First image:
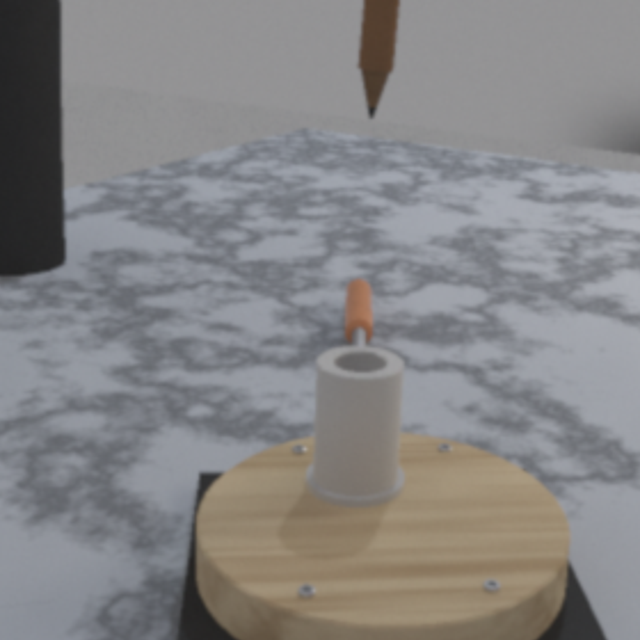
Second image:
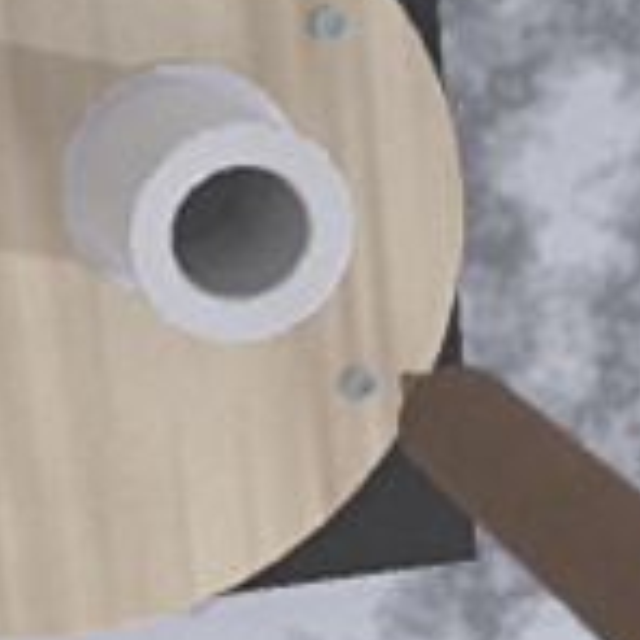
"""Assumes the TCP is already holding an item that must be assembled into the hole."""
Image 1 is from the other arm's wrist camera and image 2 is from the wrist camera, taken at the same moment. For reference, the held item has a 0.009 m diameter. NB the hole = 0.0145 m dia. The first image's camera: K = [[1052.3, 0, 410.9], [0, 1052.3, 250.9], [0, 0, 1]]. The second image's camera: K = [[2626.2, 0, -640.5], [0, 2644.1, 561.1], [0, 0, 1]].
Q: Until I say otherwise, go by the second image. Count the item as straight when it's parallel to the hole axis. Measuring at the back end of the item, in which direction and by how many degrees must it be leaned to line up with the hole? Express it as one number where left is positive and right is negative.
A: +3°
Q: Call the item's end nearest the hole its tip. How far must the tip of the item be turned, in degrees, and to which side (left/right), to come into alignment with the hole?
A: 3 degrees, right
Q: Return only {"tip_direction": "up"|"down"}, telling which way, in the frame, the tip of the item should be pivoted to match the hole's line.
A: {"tip_direction": "down"}
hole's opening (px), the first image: [360, 361]
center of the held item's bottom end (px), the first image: [371, 118]
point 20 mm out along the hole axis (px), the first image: [363, 291]
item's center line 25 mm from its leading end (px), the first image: [380, 18]
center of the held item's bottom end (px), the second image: [405, 376]
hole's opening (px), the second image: [240, 233]
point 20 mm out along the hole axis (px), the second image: [281, 269]
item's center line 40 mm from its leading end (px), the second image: [586, 533]
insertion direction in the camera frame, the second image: [0.11, -0.30, 0.95]
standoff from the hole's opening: 66.4 mm
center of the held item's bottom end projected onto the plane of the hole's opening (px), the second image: [240, 234]
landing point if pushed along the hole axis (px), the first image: [360, 361]
